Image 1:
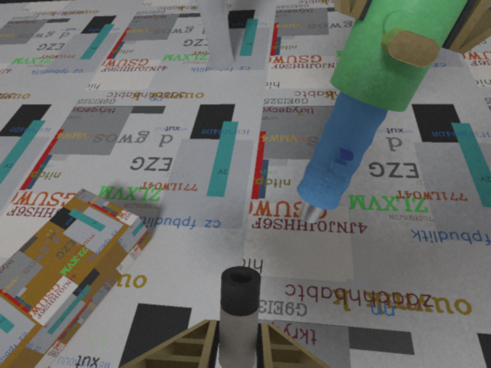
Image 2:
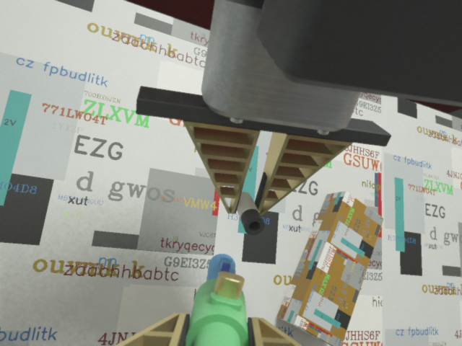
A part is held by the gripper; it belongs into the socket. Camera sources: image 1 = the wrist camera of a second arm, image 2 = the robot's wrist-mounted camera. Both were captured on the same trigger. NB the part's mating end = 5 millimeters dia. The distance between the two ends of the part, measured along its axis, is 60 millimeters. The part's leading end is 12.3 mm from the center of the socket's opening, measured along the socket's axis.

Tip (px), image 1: x=307, y=216
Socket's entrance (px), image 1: x=241, y=276
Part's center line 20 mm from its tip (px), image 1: x=343, y=142
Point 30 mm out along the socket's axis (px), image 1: x=248, y=144
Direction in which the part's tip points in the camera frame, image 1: [-0.28, 0.81, 0.52]
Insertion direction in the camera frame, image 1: [-0.05, 0.96, 0.28]
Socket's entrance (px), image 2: x=254, y=226
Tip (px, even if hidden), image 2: x=222, y=259
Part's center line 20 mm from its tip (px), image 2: x=220, y=284
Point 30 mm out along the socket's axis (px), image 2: x=277, y=277
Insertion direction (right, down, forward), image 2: [-0.20, -0.43, 0.88]
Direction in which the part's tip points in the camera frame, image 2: [-0.01, -0.14, 0.99]
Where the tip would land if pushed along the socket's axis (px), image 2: x=217, y=240
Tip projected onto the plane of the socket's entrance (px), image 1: x=302, y=262
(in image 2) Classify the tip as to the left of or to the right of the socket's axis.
Left
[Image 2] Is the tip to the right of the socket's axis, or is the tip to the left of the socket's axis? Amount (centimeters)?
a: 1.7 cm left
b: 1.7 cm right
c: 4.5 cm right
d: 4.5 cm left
a
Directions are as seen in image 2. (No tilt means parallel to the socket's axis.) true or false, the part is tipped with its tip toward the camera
false
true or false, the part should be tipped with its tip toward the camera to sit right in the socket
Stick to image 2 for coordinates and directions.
true
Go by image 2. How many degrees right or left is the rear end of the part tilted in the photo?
5° left.
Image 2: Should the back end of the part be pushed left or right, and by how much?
Right, 5°
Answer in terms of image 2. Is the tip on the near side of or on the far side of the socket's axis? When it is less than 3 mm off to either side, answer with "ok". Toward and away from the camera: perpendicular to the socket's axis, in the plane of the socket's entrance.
ok
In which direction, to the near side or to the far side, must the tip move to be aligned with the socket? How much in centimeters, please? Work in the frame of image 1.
Near side, 0.9 cm
